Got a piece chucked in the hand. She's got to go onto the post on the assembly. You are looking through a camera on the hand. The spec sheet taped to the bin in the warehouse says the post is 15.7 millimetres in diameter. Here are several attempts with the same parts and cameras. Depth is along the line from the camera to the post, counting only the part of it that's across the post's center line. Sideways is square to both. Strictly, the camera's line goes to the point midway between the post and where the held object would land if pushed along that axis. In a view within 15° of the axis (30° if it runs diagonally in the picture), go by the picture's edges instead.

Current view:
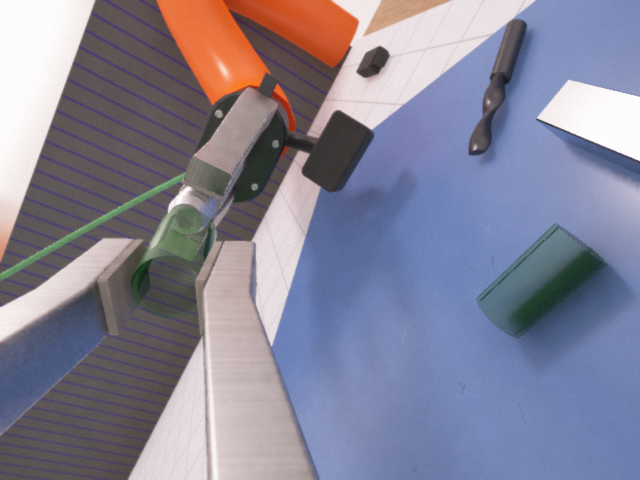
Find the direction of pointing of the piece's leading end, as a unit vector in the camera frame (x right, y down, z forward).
[-0.18, -0.41, 0.89]
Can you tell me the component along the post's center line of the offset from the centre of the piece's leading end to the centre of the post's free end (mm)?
11.7 mm

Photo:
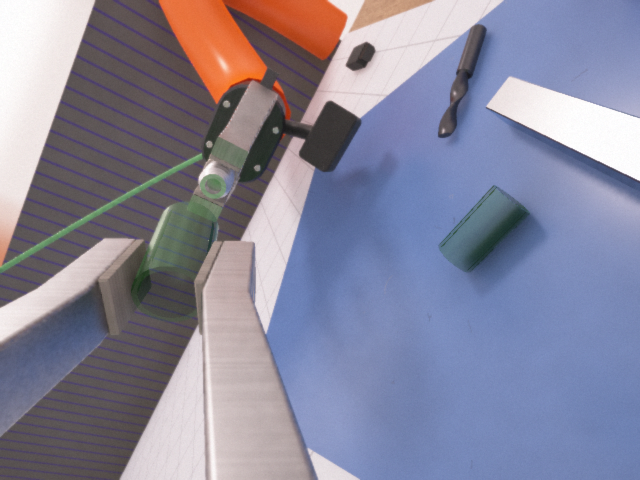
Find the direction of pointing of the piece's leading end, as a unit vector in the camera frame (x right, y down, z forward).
[-0.14, -0.54, 0.83]
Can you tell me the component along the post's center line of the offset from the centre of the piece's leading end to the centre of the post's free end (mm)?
55.5 mm

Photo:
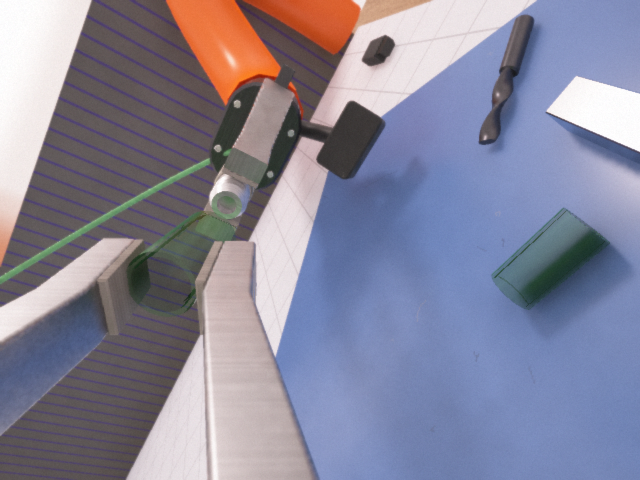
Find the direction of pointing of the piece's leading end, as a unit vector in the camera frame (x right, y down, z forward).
[0.08, -0.36, 0.93]
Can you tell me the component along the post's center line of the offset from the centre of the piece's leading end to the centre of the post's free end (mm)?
25.4 mm

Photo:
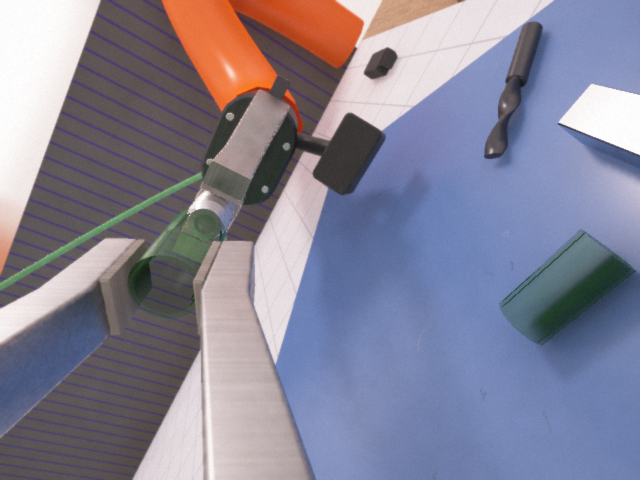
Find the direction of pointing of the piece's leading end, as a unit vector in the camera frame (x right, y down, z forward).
[-0.05, -0.40, 0.91]
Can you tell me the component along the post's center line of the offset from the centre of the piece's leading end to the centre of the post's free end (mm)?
9.2 mm

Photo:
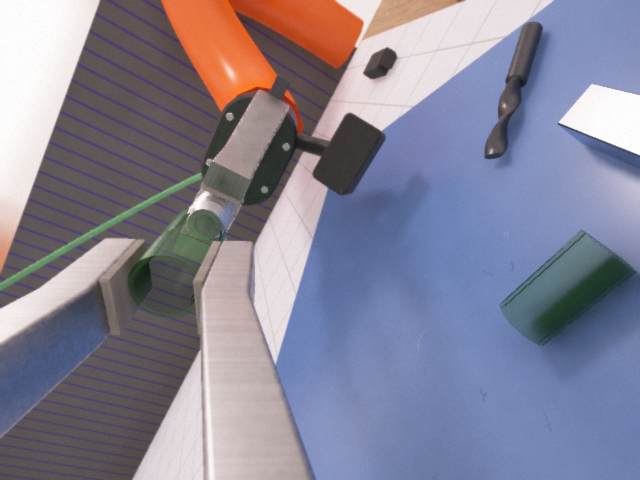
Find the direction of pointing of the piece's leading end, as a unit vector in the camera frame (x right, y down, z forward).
[-0.05, -0.40, 0.91]
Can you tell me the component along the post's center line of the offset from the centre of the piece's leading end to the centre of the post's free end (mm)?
8.8 mm
